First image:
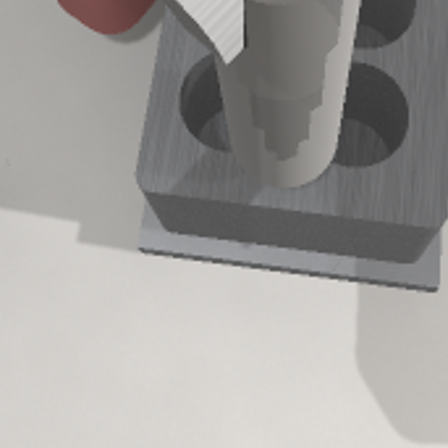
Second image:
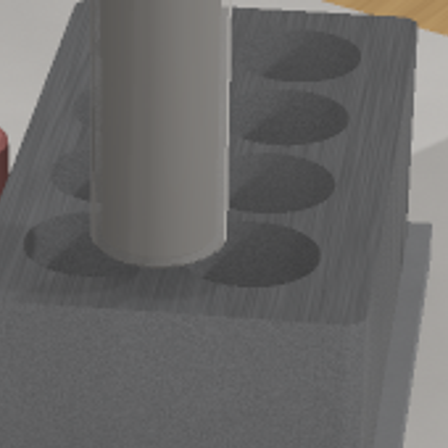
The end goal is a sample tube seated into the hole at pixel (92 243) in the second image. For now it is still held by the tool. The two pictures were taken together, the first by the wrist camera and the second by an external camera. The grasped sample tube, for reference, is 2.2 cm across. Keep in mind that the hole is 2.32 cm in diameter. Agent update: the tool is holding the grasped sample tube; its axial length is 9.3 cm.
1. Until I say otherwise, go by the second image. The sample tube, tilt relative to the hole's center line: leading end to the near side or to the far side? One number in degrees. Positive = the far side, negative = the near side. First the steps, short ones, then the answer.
If it were straight, the sample tube would be seen about 63° from end-on
It's seen about 63° from end-on
Its back end leans 63 - 63 = 0°
=> 0

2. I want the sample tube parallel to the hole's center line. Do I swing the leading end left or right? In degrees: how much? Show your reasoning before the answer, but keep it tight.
Leading end at [158, 239]
30 mm back along its center line: [160, 69]
If it were straight, that would be at [160, 69]
The difference has a component of 0.0 px right
At about 6.36 px/mm, that's 0.0 / 6.36 = 0.0 mm
Its back end leans asin(0.0 / 30) = 0° that way
=> 0°

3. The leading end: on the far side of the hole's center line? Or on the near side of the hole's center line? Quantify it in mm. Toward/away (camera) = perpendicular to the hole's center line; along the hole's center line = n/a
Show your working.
The second image: leading end at [158, 239], hole at [92, 243]
The first image: leading end at [283, 135], hole at [232, 99]
Let g be the gap along the axis, d the offset away from the second image's camera, and s the offset to the right in the second image
s ≈ 10.9 mm
In the second image it looks 0.6 mm out along the axis: 0.89 g + 0.46 d - 0.01 s = 0.6
In the first image it looks -9.0 mm out along the axis: 0.31 g + 0.94 d - 0.14 s = -9.0
Solving: g = 5.9 mm, d = -9.9 mm
=> near side, 9.9 mm

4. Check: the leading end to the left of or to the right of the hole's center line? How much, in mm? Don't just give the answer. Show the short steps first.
Leading end at [158, 239], hole at [92, 243]
Gap along the axis ≈ 5.8 mm
Pushed straight in, it lands at [158, 271]
Its miss has a component of 65.9 px right
Scale that way ≈ 6.07 px/mm
Offset = 65.9 / 6.07 = 10.9 mm
=> right, 10.9 mm
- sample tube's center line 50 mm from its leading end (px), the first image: [282, 48]
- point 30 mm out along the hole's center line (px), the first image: [224, 49]
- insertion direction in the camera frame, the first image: [0.05, 0.44, 0.90]
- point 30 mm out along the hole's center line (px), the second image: [92, 76]
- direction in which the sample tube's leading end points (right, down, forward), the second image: [0.00, 0.83, 0.56]
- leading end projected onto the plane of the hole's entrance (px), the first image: [284, 143]
